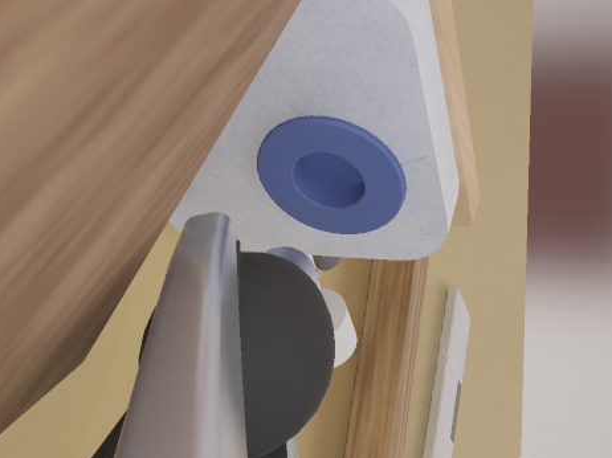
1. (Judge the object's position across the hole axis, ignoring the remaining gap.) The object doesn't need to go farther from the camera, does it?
No, it doesn't.
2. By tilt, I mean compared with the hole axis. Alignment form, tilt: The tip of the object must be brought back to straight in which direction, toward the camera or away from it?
The tip must be brought back 12° toward the camera.
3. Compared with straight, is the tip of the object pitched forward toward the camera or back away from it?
The tip is pitched back away from the camera.
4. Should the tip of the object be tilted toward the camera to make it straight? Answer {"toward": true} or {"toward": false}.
{"toward": true}
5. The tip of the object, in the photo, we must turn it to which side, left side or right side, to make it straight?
left
